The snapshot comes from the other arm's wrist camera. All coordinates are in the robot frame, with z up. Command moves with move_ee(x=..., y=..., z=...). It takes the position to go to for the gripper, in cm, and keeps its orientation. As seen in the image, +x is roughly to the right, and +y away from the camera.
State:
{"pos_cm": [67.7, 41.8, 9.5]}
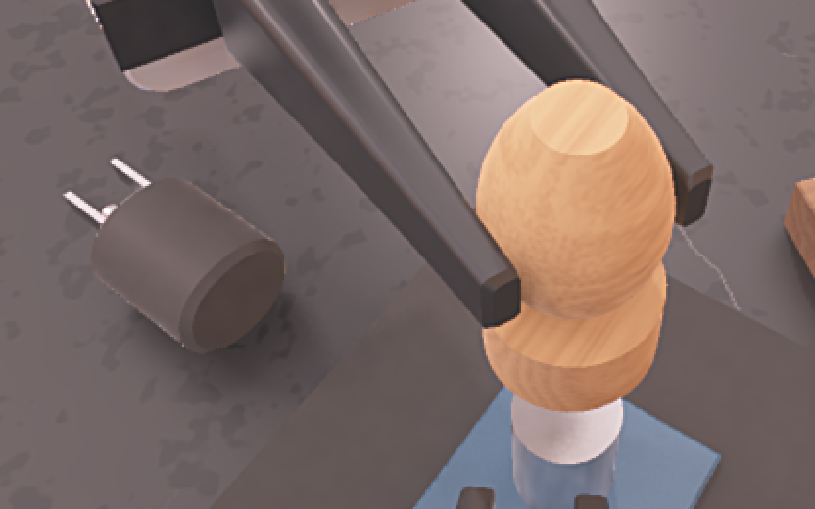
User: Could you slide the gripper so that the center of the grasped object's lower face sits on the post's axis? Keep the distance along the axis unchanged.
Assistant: move_ee(x=67.7, y=41.5, z=9.5)
